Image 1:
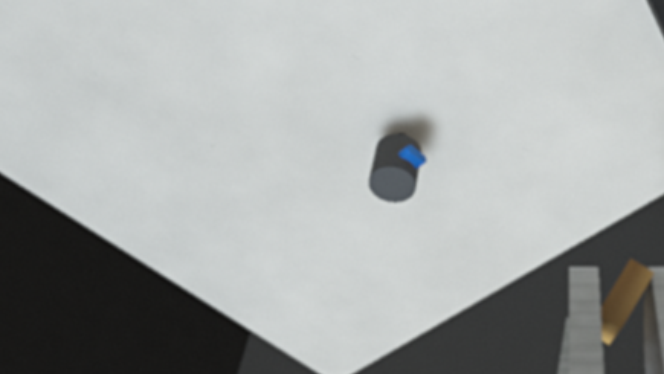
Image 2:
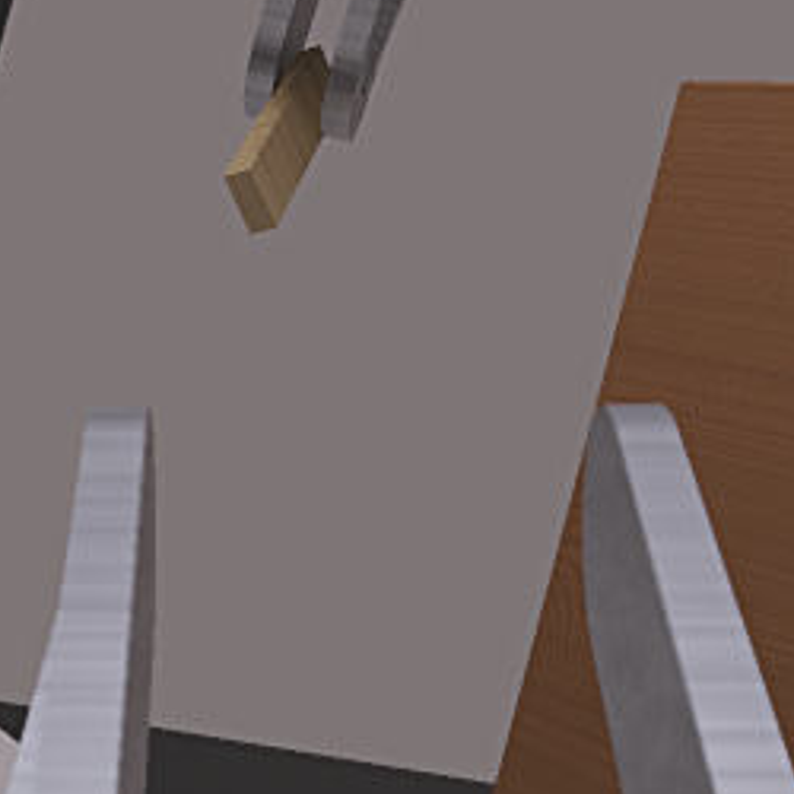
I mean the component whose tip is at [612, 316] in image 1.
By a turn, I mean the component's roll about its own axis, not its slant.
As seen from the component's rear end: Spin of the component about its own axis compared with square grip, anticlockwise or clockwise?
Clockwise
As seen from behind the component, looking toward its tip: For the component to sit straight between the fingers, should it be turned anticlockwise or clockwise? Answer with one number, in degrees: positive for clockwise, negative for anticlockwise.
-32
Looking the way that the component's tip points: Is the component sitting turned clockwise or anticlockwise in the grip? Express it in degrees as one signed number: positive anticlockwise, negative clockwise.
-32
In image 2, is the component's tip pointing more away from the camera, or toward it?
Toward
